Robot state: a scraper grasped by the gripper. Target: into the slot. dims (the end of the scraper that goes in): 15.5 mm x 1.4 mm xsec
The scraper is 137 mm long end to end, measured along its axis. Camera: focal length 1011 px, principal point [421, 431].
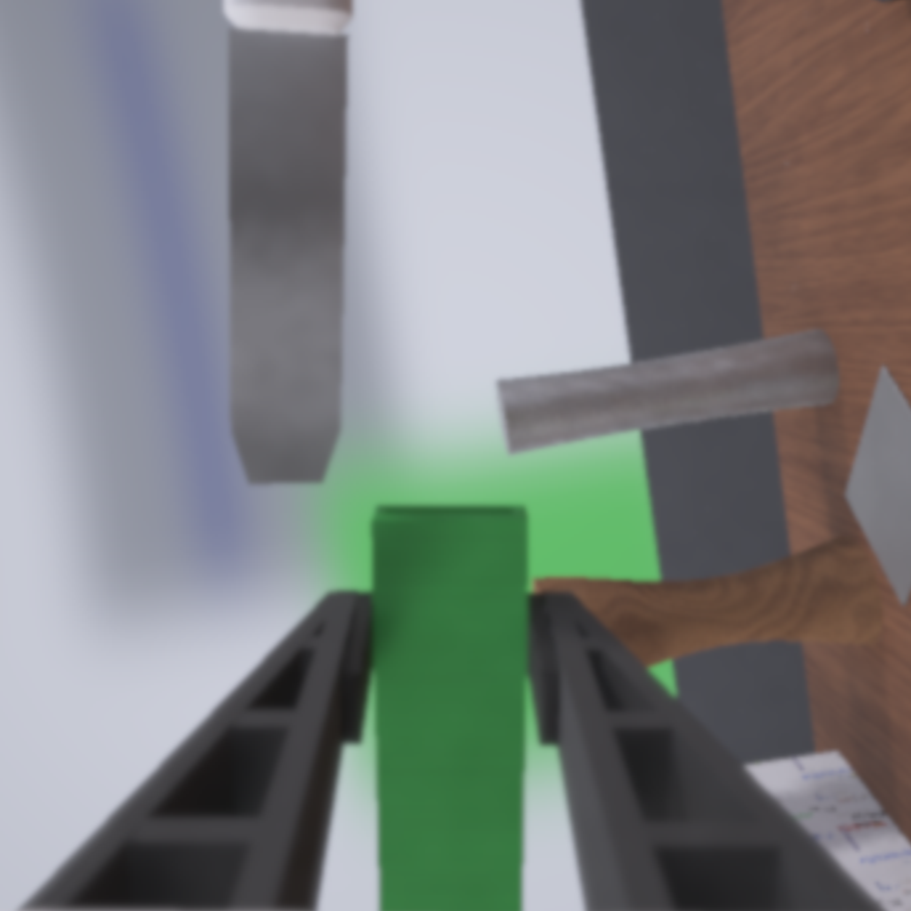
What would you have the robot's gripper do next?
Tilt the scraper's tail end 3° left, pivoting on its leading end. Twist it 11° clockwise, as seen from its tail end. Shift the scraper 22 mm right and 14 mm closer to the camera. Then slide it straight in.

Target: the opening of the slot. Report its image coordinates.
[449, 510]

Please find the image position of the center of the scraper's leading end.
[285, 483]

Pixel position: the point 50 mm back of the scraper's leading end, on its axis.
[288, 121]

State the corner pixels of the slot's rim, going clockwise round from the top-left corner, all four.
[385, 507], [514, 507], [515, 513], [383, 513]

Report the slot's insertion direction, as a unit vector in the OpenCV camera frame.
[0.01, 0.98, 0.21]

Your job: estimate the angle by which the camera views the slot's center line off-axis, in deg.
73°

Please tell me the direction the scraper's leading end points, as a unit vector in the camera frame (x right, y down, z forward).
[-0.04, 0.97, 0.23]

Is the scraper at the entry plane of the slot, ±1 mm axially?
yes

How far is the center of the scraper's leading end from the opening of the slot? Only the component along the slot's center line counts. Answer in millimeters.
0 mm

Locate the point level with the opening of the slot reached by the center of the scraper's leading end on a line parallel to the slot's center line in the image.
[285, 485]

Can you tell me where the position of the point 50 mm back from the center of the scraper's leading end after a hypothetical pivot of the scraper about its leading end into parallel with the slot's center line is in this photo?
[271, 122]

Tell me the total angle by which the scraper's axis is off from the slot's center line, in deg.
3°
